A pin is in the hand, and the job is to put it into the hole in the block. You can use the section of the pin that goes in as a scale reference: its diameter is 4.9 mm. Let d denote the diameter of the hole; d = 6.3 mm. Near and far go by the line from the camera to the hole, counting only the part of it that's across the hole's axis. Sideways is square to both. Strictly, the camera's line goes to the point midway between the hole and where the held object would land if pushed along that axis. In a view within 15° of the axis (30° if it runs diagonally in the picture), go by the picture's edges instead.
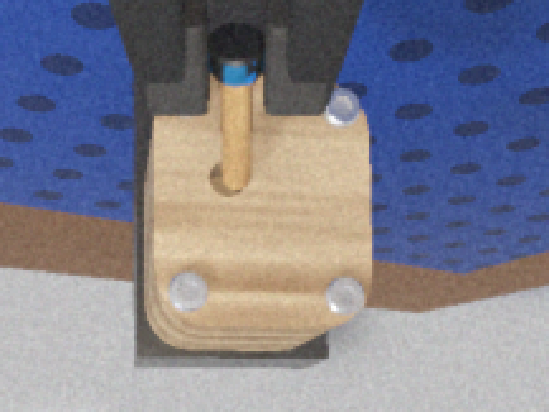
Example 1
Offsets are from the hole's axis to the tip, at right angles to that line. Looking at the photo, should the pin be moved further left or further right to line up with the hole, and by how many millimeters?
Further left, 1.4 mm
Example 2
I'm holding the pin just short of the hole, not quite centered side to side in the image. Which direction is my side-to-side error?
Rightward.
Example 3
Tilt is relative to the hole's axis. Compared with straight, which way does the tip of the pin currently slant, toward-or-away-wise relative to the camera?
Toward the camera
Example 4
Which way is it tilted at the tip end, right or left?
right
